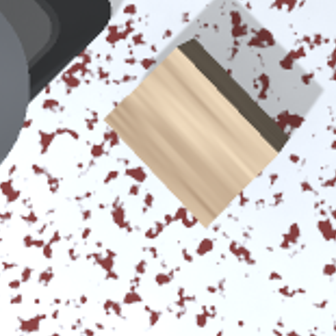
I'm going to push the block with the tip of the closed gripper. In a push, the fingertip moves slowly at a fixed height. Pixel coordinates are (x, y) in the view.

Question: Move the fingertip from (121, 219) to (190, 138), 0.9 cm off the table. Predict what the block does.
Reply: It slides along with almost no turn.
